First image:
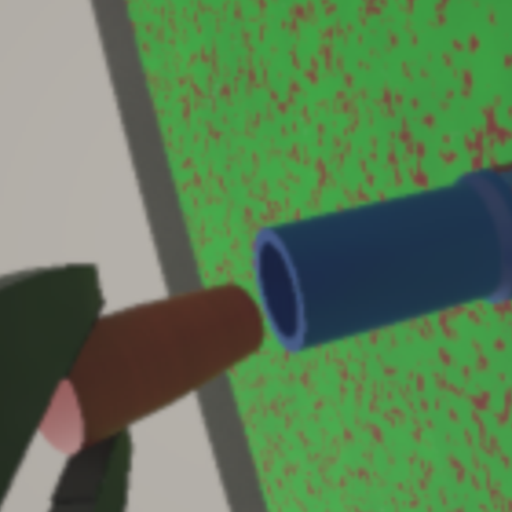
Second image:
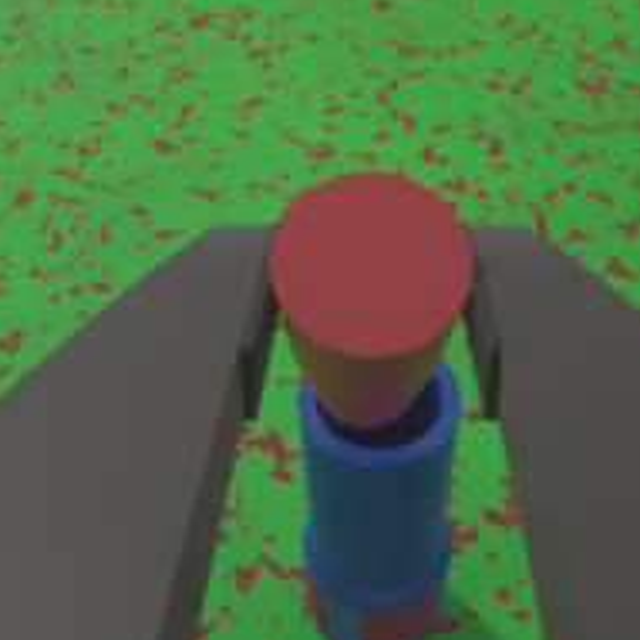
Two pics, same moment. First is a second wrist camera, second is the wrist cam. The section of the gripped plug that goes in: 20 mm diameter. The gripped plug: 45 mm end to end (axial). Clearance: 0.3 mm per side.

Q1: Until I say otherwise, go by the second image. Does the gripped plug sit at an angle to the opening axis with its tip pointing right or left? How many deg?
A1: Left, 1°

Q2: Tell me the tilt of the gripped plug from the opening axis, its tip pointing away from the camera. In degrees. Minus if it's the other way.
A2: 21

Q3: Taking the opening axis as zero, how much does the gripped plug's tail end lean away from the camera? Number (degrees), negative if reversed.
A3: -21

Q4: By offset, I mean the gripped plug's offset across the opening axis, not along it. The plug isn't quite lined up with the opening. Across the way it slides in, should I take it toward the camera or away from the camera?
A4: away

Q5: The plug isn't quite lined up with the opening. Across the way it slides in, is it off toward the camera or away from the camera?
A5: toward
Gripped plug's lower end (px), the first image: x=238, y=318
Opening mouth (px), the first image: x=278, y=290
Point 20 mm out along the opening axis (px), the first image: x=185, y=314
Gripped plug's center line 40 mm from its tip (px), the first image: x=70, y=389
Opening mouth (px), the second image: x=379, y=397
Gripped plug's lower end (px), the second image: x=365, y=378
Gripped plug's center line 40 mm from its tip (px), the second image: x=370, y=276
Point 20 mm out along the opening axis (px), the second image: x=380, y=314
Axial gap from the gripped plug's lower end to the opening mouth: 10.5 mm
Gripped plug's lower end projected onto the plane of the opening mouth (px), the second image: x=365, y=418
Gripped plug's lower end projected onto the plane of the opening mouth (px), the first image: x=287, y=306
